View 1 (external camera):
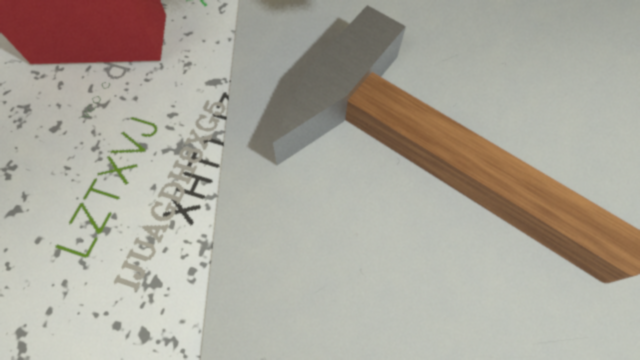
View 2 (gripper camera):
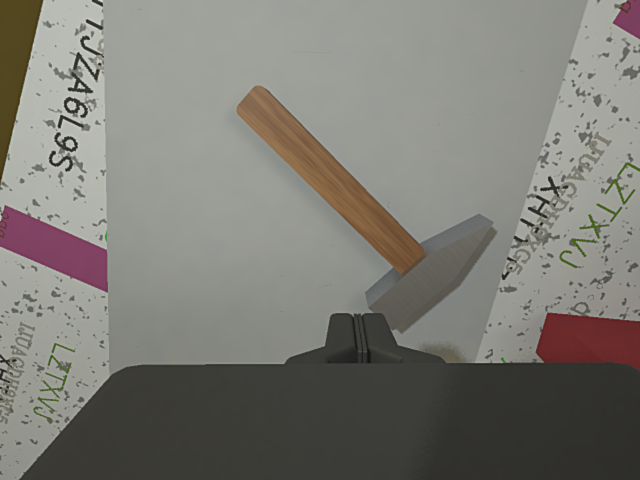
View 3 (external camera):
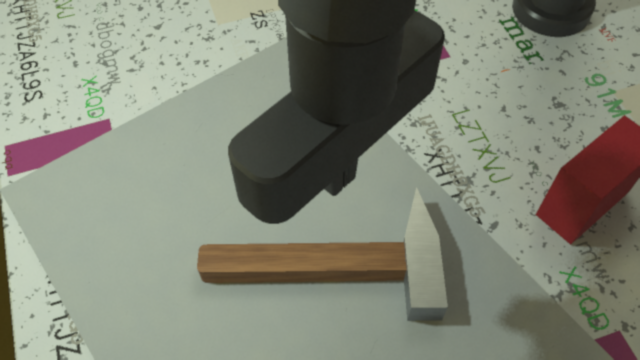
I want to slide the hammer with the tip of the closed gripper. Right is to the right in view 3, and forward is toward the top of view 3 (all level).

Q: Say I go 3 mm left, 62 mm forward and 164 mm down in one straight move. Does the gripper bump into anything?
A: No
